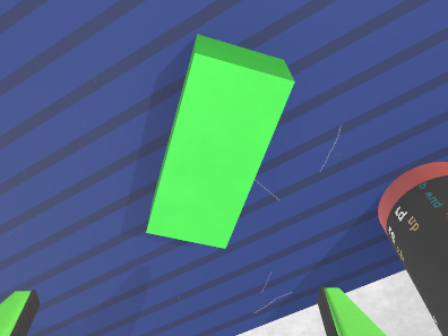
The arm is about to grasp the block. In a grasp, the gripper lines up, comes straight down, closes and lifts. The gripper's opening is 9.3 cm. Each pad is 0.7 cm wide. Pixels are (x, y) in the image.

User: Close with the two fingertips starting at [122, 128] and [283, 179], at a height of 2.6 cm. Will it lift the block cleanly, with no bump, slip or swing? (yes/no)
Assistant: yes
